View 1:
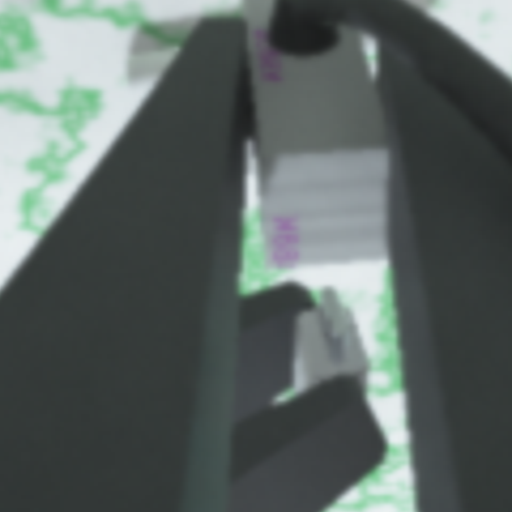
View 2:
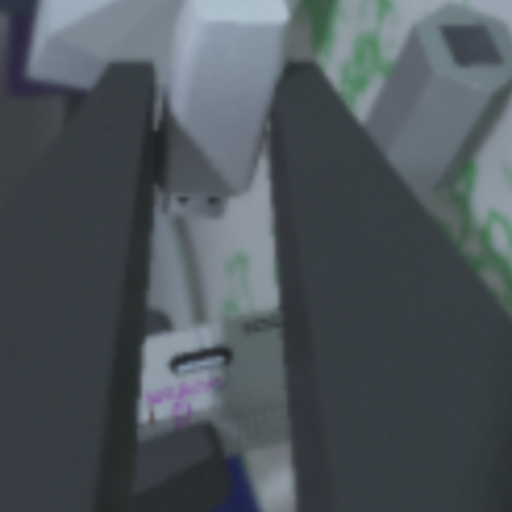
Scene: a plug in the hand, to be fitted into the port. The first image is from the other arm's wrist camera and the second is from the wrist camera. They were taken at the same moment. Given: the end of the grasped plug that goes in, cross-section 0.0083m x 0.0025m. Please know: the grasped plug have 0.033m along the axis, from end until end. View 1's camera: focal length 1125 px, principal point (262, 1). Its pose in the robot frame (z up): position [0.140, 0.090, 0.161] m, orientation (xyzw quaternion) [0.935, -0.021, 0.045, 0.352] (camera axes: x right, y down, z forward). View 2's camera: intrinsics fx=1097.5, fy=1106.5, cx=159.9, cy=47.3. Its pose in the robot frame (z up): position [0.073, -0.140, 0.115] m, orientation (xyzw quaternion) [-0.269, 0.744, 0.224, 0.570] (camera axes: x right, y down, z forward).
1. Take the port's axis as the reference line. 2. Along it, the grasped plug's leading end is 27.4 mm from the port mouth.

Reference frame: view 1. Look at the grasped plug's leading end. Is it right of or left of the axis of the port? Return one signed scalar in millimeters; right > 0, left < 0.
4

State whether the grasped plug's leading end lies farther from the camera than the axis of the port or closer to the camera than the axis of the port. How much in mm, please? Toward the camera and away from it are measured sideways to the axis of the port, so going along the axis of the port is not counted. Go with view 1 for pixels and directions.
1 mm farther

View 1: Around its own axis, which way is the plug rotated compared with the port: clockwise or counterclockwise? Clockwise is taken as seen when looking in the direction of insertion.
Clockwise

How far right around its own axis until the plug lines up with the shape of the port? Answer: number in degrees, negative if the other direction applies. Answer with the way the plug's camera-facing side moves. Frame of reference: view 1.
-9

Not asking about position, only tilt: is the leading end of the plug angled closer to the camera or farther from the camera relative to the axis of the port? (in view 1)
Closer

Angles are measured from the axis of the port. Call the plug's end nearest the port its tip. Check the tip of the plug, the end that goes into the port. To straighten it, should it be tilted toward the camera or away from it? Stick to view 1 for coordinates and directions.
Away from it
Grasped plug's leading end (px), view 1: (335, 310)
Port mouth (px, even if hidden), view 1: (304, 149)
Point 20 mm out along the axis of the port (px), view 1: (305, 273)
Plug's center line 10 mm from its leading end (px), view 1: (332, 352)
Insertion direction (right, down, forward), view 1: [-0.03, -0.86, -0.51]
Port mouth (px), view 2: (200, 360)
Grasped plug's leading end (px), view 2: (192, 210)
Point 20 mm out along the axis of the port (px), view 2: (198, 272)
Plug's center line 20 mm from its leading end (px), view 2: (219, 91)
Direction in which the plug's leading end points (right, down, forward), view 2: [-0.13, 0.75, 0.65]
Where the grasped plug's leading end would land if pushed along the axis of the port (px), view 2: (196, 335)
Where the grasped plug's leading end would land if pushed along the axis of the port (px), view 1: (336, 145)
